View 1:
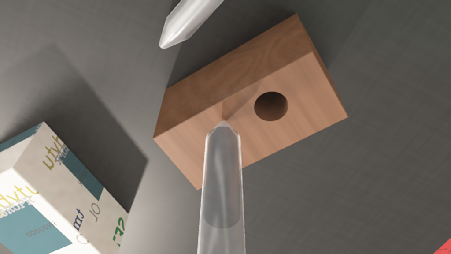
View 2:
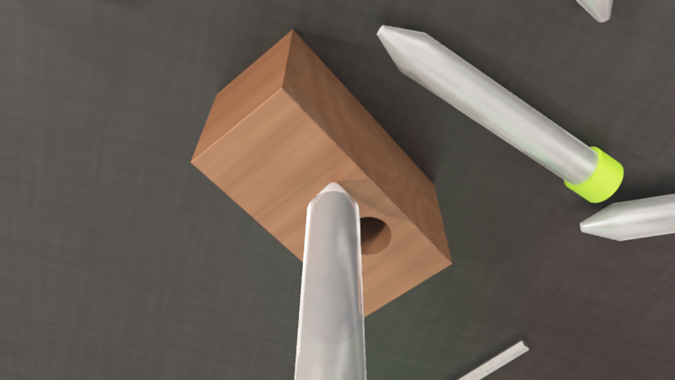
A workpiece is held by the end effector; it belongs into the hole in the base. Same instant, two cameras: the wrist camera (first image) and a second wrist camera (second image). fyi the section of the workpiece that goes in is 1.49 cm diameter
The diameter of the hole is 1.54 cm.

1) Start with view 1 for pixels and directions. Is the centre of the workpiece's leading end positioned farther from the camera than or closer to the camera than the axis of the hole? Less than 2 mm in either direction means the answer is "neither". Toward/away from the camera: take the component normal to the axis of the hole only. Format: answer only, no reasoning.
farther
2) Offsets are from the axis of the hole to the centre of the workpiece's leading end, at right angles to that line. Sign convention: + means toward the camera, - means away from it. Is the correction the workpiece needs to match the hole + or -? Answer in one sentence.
The correction is +.
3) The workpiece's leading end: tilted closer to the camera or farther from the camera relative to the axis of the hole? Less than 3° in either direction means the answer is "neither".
neither
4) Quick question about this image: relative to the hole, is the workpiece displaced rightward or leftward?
It's displaced leftward.
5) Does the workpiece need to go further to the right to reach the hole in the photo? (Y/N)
Y
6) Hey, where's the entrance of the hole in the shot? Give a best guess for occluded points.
(271, 106)
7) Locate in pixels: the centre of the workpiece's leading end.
(223, 124)
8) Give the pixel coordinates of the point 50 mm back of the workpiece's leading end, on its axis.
(222, 199)
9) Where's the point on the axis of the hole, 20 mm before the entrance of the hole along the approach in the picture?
(275, 131)
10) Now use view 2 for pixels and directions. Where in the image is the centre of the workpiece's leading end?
(333, 187)
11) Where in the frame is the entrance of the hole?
(367, 236)
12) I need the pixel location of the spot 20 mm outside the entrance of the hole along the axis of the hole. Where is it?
(370, 276)
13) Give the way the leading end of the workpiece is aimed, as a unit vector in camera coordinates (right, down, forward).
[0.00, -0.54, 0.84]
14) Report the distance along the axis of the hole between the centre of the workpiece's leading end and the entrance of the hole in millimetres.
2 mm
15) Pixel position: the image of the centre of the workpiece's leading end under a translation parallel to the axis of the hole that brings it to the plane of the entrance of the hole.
(333, 183)
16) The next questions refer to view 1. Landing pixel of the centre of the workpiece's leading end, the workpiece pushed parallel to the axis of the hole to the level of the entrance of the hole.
(223, 121)
